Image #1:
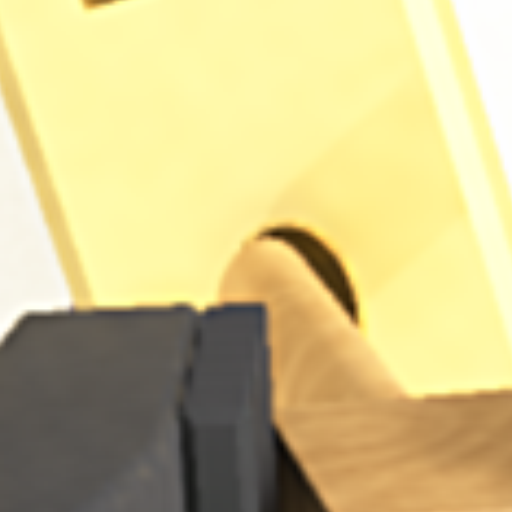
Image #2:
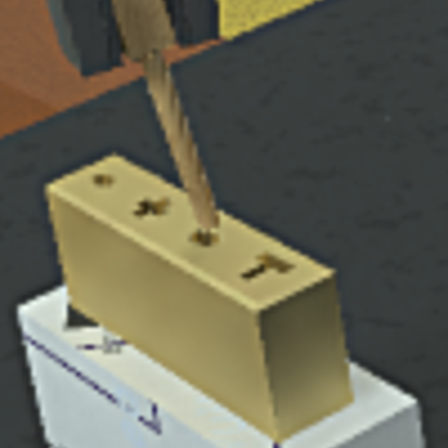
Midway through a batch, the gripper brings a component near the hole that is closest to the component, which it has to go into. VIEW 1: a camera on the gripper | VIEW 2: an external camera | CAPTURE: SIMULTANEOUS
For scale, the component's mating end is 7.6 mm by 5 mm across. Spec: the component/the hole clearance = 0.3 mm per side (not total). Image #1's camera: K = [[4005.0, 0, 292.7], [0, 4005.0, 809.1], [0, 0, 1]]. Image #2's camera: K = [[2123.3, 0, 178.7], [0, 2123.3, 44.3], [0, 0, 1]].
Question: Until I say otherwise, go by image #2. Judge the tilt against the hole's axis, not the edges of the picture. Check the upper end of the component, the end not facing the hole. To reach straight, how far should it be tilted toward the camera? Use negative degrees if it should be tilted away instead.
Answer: -4°

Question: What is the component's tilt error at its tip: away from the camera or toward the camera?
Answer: The tip is off by 4° away from the camera.

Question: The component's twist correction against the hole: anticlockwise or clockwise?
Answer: The twist correction is anticlockwise.

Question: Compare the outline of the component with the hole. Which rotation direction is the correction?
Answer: Counterclockwise

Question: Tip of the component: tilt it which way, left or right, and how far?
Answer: 8° to the left

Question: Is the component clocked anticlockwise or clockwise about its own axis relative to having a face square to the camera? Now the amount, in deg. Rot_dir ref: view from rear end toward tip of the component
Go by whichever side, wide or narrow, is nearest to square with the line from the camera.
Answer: Can't tell exactly from this view: somewhere between 2° anticlockwise and 63° anticlockwise. A closer look or another angle would help.

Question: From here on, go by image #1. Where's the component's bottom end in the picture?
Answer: [268, 319]

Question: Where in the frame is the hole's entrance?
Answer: [299, 308]

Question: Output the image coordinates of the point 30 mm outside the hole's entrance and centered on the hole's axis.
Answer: [280, 463]

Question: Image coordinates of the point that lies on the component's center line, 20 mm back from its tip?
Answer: [323, 399]

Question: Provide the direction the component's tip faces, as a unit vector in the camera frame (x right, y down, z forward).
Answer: [-0.12, -0.29, 0.95]

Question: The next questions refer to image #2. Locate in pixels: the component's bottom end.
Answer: [208, 221]

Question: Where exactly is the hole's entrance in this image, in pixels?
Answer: [205, 237]

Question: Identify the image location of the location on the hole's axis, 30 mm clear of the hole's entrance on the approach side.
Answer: [183, 117]

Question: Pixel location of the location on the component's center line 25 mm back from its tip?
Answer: [176, 128]

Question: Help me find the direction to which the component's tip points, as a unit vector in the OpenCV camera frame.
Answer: [0.29, 0.84, 0.45]

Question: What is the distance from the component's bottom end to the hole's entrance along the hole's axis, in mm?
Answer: 3.8

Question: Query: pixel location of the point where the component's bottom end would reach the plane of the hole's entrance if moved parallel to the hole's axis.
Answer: [211, 236]

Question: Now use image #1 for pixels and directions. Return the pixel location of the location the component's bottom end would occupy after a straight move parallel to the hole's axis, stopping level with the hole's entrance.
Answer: [270, 302]

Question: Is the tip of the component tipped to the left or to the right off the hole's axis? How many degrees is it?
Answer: 9° left

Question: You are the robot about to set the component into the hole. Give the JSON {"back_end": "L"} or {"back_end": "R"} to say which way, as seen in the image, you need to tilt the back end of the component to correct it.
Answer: {"back_end": "L"}
